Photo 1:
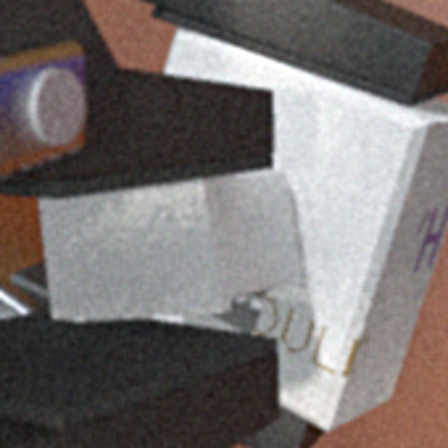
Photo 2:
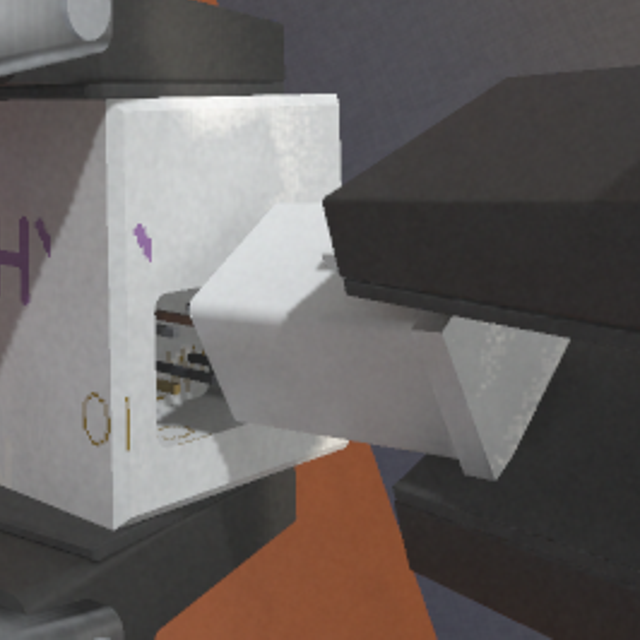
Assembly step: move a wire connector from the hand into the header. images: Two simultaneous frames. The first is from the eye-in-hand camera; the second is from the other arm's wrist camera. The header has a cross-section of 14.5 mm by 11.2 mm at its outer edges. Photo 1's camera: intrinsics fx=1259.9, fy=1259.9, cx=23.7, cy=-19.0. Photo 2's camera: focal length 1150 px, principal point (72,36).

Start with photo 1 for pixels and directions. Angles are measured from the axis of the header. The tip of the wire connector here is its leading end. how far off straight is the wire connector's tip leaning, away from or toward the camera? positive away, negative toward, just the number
+5°
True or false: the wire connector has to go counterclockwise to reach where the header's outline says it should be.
False.
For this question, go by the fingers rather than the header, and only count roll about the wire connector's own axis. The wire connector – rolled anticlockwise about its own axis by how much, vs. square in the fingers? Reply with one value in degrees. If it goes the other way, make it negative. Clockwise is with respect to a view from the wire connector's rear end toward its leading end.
9
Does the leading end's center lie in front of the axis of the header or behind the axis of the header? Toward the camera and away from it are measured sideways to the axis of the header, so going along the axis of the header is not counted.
In front
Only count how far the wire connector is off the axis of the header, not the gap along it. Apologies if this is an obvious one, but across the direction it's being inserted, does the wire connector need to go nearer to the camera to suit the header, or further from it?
further
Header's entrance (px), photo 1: (206,252)
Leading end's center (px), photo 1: (225,227)
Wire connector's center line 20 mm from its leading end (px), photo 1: (126,247)
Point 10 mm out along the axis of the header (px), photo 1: (152,264)
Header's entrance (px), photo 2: (222,356)
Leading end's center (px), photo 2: (257,308)
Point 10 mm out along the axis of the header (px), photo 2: (329,379)
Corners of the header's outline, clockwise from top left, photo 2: (154,295), (280,272), (284,412), (157,451)
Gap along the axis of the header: 1.9 mm
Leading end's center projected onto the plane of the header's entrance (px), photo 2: (238,305)
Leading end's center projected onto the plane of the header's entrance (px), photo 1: (234,225)
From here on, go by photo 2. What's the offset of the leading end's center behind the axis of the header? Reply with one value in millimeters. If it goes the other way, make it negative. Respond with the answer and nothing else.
0.9
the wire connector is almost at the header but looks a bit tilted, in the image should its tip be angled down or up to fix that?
its tip should be angled up.
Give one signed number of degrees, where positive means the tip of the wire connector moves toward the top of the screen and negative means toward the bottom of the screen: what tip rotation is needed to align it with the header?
4
